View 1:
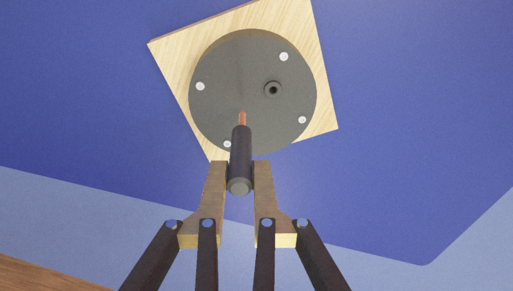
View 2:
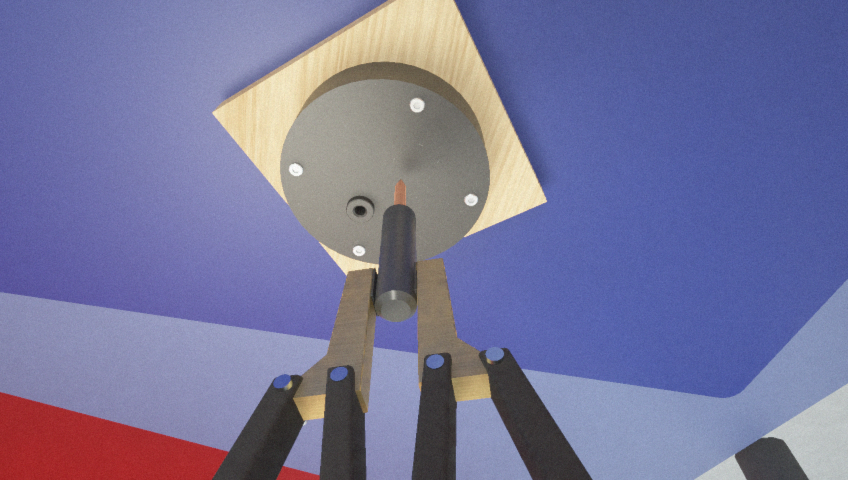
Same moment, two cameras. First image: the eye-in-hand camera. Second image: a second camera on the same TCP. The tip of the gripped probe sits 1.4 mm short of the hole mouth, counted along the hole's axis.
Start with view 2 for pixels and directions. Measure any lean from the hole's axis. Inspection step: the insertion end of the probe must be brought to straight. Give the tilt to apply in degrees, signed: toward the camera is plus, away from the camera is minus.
2.1°
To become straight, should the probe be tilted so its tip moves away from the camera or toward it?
It should be tilted so its tip moves toward the camera.
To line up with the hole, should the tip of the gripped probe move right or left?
Left
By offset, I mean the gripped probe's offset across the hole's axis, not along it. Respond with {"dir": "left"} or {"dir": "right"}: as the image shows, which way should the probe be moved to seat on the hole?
{"dir": "left"}
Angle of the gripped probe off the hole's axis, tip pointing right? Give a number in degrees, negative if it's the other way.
-1.2
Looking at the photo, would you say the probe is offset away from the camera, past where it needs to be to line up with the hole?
No
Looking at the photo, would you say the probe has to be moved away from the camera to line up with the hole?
Yes
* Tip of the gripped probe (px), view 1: (242, 109)
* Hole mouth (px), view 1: (273, 90)
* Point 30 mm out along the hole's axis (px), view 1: (277, 107)
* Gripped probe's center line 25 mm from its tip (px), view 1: (241, 126)
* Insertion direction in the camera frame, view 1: [-0.05, -0.54, 0.84]
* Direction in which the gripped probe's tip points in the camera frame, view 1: [-0.02, -0.56, 0.83]
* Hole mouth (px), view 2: (359, 211)
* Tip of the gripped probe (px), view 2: (400, 179)
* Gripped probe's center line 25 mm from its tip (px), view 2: (399, 207)
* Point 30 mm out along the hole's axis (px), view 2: (352, 248)
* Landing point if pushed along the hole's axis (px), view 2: (401, 178)
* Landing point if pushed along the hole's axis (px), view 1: (242, 109)
